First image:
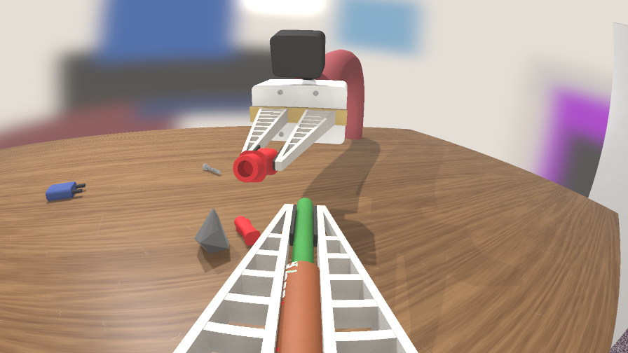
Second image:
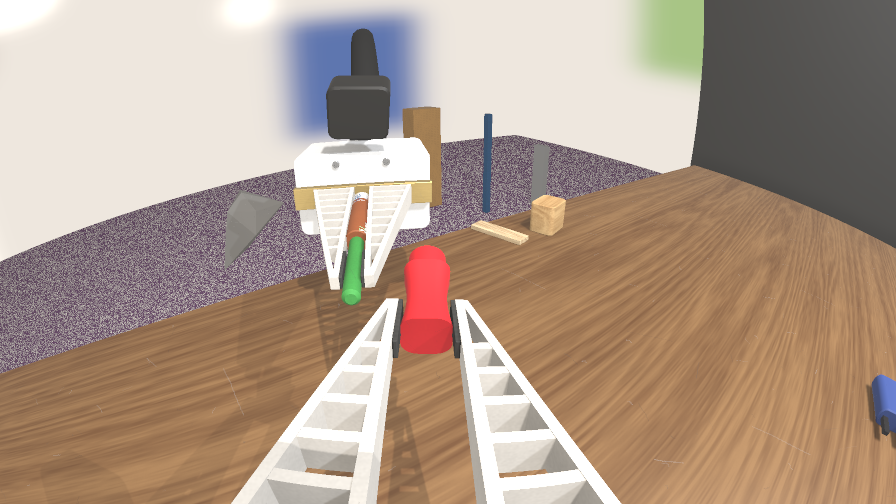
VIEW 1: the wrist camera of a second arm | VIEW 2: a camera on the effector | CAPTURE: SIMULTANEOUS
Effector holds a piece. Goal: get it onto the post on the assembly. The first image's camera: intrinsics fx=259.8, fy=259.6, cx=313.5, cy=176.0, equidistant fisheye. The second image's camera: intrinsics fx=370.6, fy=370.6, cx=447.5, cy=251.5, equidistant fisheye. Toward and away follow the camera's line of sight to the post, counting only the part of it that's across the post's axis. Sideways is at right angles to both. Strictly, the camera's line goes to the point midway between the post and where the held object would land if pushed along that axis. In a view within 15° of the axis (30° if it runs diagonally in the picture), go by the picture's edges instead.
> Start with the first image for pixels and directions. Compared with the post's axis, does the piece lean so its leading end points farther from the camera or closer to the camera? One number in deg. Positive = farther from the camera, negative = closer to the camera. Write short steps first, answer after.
Leading end at (245, 168)
30 mm back along its center line: (263, 162)
If it were straight, that would be at (257, 152)
The difference has a component of 7.1 px farther from the camera
At about 1.63 px/mm, that's 7.1 / 1.63 = 4.4 mm
Its rear end leans asin(4.4 / 30) = 8° that way, so its leading end points closer to the camera
Final answer: -8

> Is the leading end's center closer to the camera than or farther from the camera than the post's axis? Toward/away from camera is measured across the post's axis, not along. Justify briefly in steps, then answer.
The first image: leading end at (245, 168), post at (305, 203)
The second image: leading end at (427, 259), post at (350, 299)
Let g be the gap along the axis, d the offset away from the first image's camera, and s the offset to the right in the first image
s ≈ -32.4 mm
In the first image it looks 14.7 mm out along the axis: 0.44 g - 0.86 d - 0.26 s = 14.7
In the second image it looks -16.6 mm out along the axis: 0.56 g + 0.73 d + 0.39 s = -16.6
Solving: g = 1.5 mm, d = -6.6 mm
Final answer: closer
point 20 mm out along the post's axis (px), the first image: (305, 187)
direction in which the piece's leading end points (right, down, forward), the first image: [-0.11, 0.15, -0.98]
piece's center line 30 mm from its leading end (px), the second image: (426, 323)
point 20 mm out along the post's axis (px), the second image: (348, 332)
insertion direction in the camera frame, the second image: [-0.17, -0.44, 0.88]
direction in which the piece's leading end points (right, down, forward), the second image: [-0.03, -0.61, 0.79]
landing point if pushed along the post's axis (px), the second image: (426, 257)
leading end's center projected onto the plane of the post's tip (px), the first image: (244, 170)
